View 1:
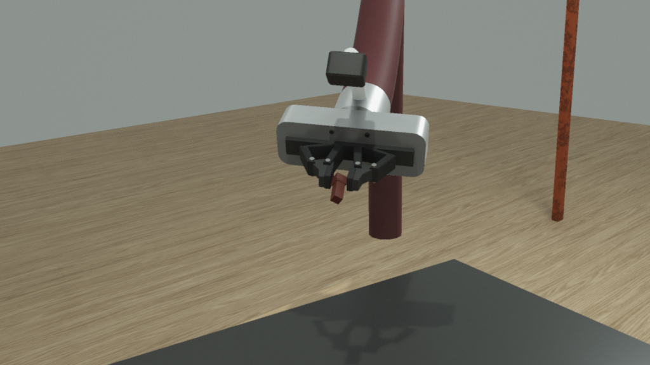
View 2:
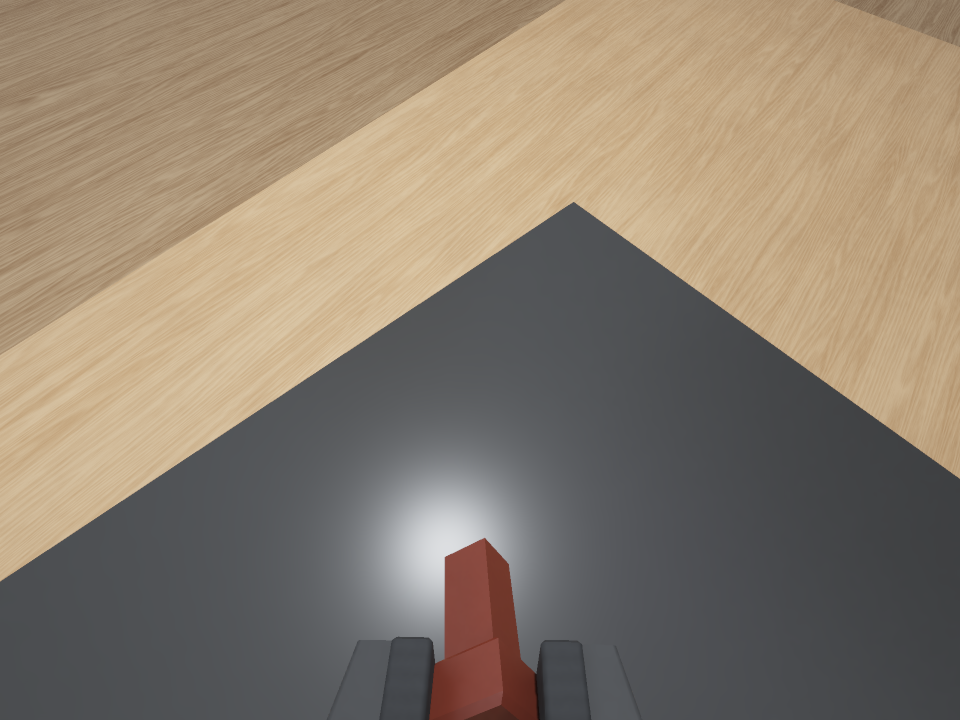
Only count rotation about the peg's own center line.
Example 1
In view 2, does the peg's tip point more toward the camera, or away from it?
away
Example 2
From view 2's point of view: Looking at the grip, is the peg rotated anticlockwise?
yes
